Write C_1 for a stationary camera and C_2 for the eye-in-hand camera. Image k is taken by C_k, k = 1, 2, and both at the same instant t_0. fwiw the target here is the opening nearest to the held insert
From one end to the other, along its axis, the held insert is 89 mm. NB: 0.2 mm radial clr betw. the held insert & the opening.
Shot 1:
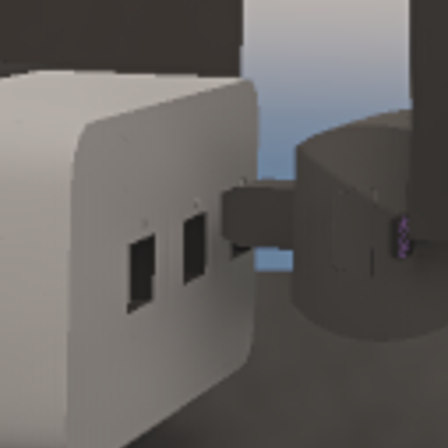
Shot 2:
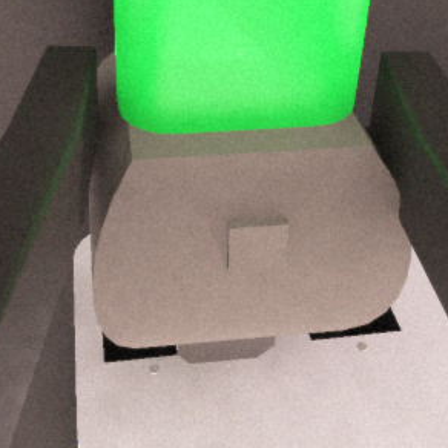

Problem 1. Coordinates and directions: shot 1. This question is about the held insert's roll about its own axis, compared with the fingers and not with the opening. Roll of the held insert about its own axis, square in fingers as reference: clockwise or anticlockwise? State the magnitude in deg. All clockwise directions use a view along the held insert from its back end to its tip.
7° anticlockwise
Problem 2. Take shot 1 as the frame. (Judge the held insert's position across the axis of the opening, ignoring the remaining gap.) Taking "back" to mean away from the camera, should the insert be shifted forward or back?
back
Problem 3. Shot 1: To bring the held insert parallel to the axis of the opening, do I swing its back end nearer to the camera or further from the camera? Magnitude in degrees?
1° further
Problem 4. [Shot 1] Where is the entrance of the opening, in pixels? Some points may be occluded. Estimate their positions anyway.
[241, 225]
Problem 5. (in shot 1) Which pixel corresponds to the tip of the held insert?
[228, 210]
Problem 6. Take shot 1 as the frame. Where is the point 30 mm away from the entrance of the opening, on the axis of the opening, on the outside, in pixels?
[373, 233]
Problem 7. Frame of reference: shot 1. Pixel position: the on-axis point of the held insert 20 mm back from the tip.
[317, 216]
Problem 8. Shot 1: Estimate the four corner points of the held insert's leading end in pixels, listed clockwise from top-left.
[221, 192], [236, 186], [235, 229], [219, 235]
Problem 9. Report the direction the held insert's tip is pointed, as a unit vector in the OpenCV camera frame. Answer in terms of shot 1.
[-0.95, -0.03, 0.30]
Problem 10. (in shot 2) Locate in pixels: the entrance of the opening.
[149, 330]
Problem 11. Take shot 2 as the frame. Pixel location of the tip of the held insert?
[219, 341]
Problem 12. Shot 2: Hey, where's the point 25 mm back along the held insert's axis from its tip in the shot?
[224, 242]
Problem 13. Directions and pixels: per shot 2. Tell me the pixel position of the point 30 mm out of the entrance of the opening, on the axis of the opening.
[145, 211]
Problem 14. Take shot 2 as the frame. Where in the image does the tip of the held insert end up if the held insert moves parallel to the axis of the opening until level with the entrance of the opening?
[219, 342]
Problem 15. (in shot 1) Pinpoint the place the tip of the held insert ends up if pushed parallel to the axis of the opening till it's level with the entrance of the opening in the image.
[227, 210]
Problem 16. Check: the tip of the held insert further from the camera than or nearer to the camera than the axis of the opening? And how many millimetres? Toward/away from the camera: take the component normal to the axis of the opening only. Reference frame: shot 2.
3.0 mm nearer
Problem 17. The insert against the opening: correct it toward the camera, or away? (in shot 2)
away
